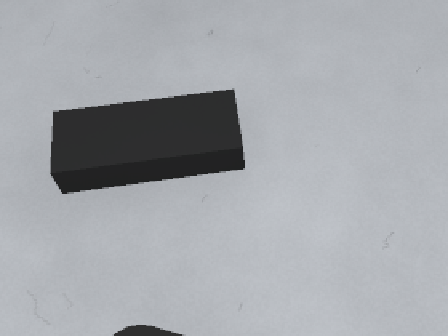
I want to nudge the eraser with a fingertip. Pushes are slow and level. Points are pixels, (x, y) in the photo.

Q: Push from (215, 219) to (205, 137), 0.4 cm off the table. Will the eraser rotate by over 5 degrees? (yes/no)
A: yes
